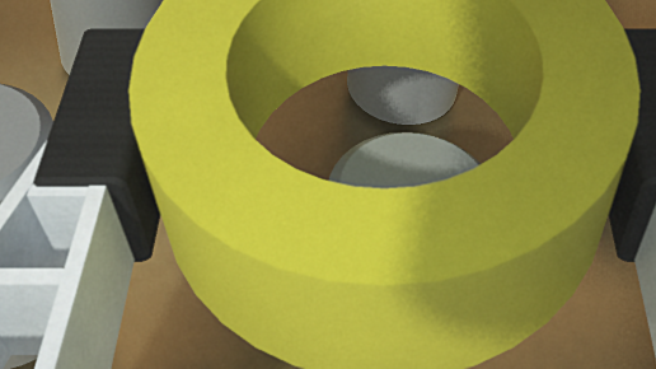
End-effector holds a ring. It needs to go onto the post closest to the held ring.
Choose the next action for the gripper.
Tilt the ring's rear end 5° right and 5° to the far side, pivoting on its leading end. Move the ring 4.5 mm right. Then push it straight on.
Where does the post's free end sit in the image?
(416, 190)
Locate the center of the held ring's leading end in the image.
(384, 166)
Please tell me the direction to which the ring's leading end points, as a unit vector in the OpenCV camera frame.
[0.00, 0.71, 0.71]
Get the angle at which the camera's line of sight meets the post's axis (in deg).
40
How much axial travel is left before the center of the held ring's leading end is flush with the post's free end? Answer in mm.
3.7 mm
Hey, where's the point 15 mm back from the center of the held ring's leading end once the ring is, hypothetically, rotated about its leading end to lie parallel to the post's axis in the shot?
(398, 82)
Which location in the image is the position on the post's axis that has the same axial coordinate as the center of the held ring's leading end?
(419, 171)
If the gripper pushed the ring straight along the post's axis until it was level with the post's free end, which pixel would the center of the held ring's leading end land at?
(381, 185)
